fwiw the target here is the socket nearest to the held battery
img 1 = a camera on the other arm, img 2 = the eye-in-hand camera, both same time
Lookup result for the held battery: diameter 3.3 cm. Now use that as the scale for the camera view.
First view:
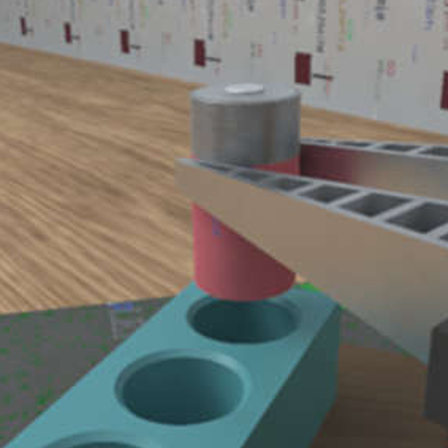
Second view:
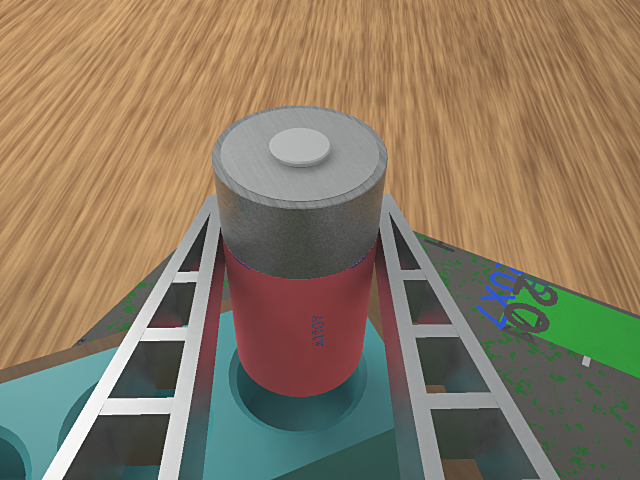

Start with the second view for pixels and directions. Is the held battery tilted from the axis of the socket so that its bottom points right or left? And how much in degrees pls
0°
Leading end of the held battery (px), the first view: (244, 279)
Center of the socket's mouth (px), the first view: (243, 315)
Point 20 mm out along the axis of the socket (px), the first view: (243, 259)
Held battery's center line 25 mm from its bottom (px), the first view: (244, 206)
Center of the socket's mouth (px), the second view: (298, 369)
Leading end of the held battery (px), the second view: (300, 341)
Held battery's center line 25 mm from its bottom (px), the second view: (300, 278)
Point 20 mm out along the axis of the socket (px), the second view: (297, 326)
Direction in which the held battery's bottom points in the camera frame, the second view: [-0.02, 0.72, 0.70]
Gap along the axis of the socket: 0.0129 m
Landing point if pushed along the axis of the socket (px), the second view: (300, 368)
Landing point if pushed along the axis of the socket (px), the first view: (244, 314)
